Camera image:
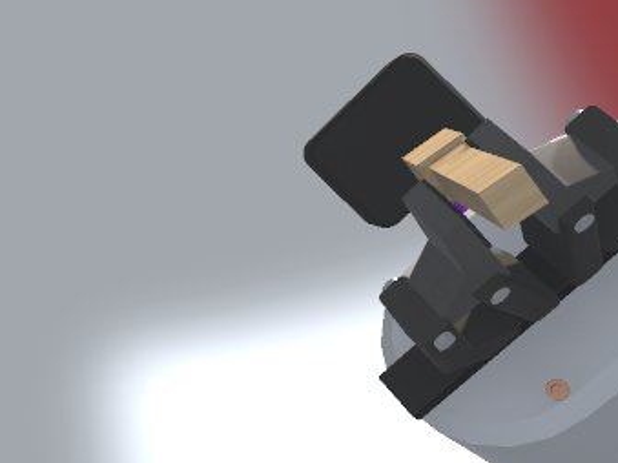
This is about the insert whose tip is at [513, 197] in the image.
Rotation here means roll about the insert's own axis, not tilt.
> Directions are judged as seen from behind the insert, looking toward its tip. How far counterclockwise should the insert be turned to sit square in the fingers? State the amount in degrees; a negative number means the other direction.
-8.8
